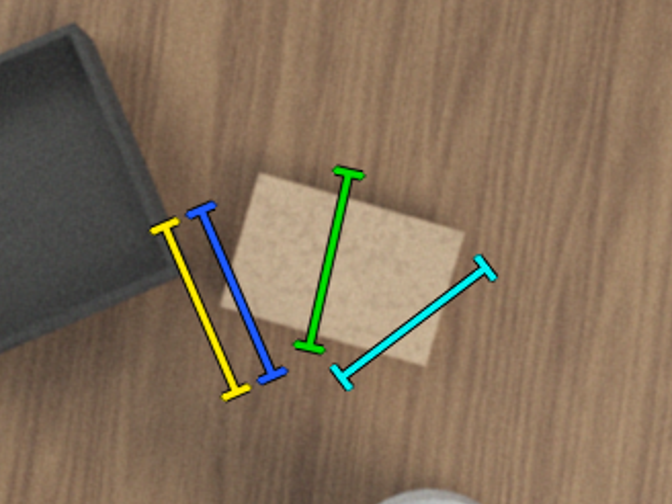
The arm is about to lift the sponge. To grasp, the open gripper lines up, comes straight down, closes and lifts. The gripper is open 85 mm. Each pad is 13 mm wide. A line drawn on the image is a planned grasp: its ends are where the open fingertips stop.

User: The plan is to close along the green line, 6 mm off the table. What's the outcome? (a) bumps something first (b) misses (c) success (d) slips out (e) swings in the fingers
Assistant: c
